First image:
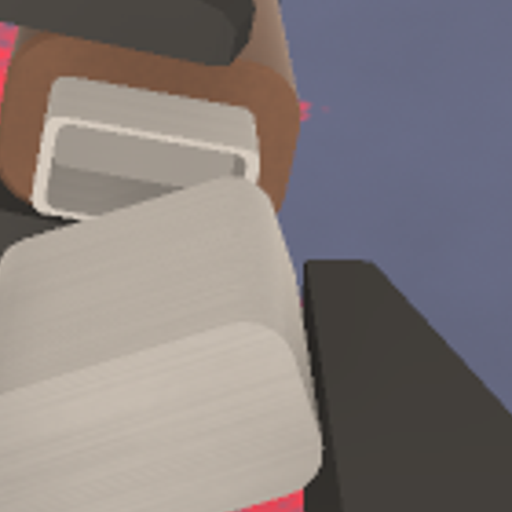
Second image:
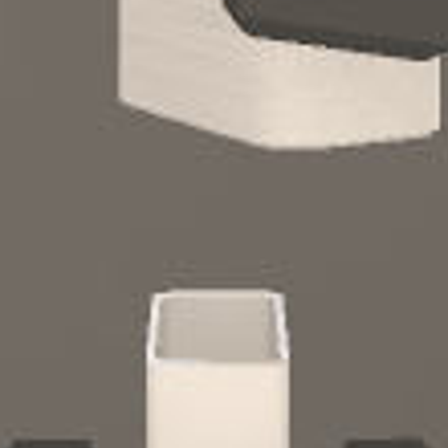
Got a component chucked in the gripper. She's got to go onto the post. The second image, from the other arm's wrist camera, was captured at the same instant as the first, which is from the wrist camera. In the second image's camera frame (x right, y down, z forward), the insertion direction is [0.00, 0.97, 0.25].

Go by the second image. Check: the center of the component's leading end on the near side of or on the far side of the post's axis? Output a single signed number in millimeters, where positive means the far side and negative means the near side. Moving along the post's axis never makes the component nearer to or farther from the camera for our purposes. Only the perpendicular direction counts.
+1
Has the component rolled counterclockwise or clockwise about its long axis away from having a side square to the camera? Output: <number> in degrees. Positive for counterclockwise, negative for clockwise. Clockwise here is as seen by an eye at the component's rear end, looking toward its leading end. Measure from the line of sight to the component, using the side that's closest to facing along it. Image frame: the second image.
+30
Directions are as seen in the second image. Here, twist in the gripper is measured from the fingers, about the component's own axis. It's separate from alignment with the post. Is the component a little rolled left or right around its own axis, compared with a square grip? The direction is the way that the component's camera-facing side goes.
Right
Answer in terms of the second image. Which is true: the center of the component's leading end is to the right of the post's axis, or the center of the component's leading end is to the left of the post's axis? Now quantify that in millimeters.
Right, 3 mm
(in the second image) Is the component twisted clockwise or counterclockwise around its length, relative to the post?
Counterclockwise
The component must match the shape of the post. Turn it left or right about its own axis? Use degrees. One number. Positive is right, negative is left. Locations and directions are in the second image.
-29
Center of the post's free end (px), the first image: (145, 181)
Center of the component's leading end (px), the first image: (147, 280)
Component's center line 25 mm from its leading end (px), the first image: (143, 421)
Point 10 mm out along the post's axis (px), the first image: (144, 223)
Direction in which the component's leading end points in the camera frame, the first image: [-0.03, -0.32, 0.95]
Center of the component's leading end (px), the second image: (274, 116)
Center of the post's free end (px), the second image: (217, 326)
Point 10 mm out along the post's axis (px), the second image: (216, 165)
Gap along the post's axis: 13 mm
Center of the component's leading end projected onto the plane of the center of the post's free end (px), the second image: (273, 322)
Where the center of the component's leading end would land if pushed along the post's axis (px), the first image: (148, 223)
